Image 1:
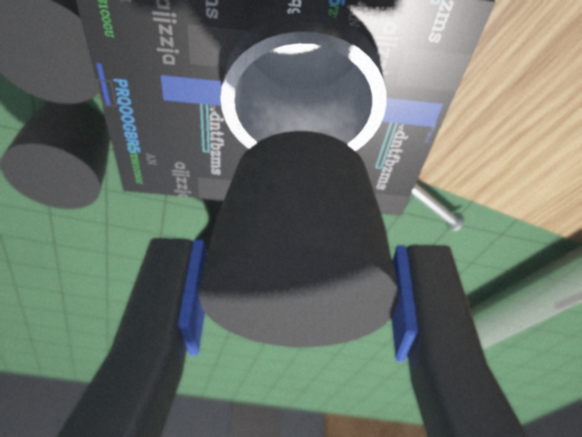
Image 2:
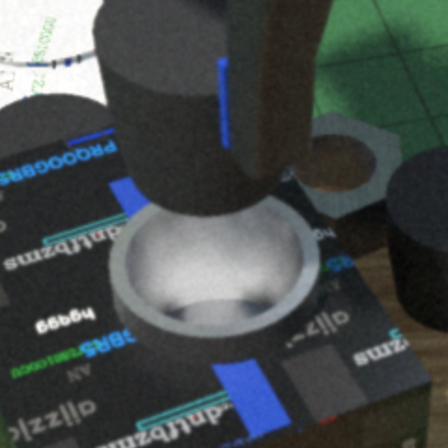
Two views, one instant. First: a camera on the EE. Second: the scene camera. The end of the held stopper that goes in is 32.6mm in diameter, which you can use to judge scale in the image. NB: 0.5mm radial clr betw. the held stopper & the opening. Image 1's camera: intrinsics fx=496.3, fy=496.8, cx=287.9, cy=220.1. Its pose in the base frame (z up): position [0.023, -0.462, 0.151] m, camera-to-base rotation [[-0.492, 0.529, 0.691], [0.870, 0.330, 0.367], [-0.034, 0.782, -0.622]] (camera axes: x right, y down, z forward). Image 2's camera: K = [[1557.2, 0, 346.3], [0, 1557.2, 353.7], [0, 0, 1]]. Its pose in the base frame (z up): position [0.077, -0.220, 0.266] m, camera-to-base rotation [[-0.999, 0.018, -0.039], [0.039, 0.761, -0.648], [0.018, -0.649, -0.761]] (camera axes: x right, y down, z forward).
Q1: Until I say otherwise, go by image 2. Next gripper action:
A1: It's lined up and straight, so guide it straight in.
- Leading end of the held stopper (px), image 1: (301, 181)
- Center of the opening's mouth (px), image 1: (303, 106)
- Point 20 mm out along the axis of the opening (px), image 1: (301, 166)
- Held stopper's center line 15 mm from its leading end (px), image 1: (299, 238)
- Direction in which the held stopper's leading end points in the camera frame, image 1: [0.04, -0.78, 0.63]
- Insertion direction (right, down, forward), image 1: [0.03, -0.78, 0.62]
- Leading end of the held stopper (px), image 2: (207, 162)
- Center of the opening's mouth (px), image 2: (214, 258)
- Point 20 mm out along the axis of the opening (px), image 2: (209, 179)
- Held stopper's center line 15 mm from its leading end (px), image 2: (203, 95)
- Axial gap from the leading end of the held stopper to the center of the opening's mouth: 24 mm
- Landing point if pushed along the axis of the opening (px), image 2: (214, 258)
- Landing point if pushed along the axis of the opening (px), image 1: (303, 107)

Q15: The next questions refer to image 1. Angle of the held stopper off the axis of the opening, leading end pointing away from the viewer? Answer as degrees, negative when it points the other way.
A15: 0
